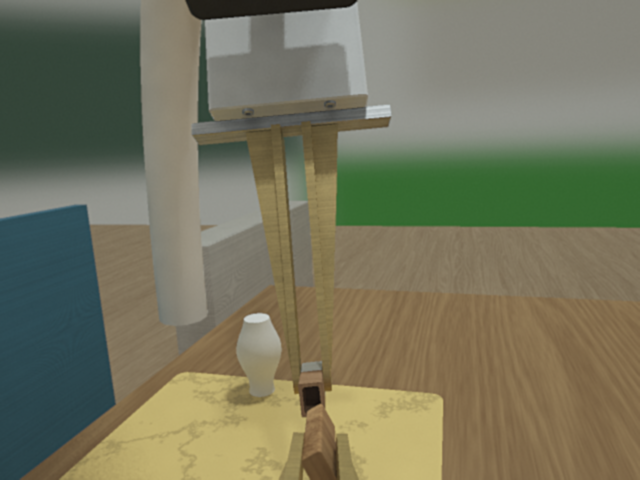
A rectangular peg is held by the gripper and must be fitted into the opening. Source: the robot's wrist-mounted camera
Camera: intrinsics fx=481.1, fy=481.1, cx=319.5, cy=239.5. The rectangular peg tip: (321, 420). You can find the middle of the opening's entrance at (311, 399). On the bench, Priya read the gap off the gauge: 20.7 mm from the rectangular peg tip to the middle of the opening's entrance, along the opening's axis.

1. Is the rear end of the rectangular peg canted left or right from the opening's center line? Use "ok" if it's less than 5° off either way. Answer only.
ok
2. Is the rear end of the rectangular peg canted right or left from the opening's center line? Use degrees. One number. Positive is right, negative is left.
0
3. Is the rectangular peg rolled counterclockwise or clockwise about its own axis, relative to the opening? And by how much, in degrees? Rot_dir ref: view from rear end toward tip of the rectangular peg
counterclockwise, 23°
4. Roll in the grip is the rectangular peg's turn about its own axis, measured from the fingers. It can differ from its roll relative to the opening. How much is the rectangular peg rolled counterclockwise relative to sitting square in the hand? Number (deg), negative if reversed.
+31
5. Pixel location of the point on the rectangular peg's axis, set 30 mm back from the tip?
(319, 464)
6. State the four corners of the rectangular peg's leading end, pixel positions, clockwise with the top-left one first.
(305, 412), (321, 403), (336, 428), (320, 437)
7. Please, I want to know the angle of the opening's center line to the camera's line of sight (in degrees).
18°
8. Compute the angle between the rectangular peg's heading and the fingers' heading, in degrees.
0°
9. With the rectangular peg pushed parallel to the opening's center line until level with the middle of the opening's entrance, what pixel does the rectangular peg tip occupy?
(321, 398)
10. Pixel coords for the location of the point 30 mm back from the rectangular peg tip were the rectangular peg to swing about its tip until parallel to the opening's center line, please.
(320, 464)
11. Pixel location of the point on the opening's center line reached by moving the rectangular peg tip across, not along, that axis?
(310, 421)
